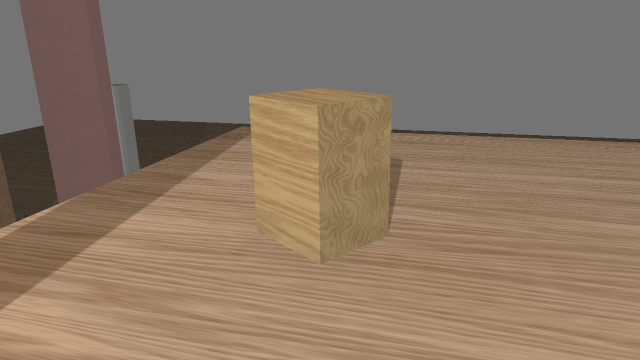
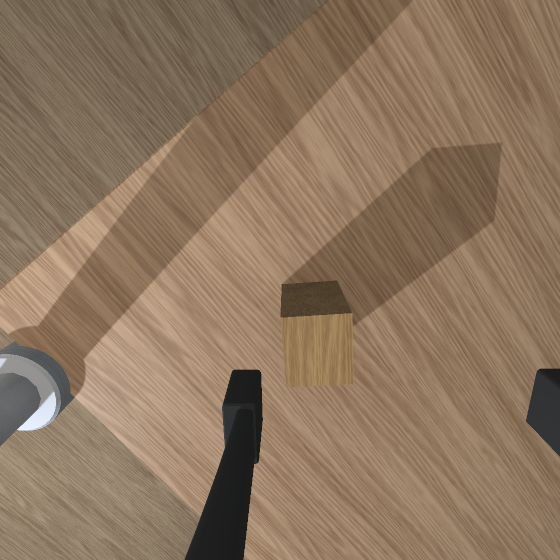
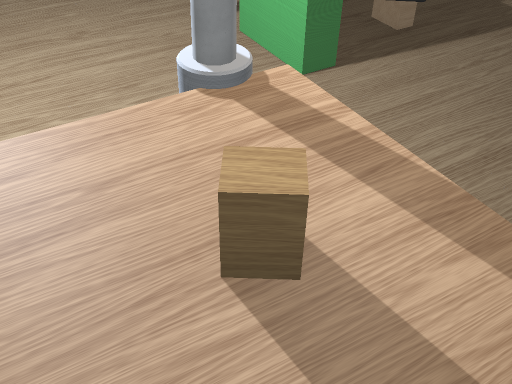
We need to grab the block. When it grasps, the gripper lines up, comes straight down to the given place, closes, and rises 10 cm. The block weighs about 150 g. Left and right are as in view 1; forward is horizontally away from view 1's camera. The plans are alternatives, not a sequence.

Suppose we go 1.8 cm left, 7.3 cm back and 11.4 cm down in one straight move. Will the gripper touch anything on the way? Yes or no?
No

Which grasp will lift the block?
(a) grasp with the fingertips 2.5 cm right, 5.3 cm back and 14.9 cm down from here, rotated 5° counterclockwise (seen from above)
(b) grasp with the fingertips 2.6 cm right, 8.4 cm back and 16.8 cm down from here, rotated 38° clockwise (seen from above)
(a)

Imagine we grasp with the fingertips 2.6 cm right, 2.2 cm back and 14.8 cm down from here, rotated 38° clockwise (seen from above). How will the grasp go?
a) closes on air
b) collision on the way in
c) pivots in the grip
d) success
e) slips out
e

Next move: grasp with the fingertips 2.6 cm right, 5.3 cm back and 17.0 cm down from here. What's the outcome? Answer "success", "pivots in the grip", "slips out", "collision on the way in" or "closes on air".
success

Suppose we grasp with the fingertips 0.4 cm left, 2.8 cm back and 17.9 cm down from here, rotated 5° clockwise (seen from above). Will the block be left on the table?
Yes

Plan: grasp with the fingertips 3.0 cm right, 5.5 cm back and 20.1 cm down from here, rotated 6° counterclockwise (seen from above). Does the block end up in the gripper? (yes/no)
yes

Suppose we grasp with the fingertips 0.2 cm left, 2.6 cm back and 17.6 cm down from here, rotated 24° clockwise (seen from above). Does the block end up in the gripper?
No.

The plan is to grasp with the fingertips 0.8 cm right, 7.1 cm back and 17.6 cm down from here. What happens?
A finger hits the block on the way in.

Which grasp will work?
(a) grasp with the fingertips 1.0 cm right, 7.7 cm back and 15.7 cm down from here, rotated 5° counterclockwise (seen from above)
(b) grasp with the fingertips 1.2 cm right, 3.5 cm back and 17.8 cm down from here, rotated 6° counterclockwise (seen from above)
(b)
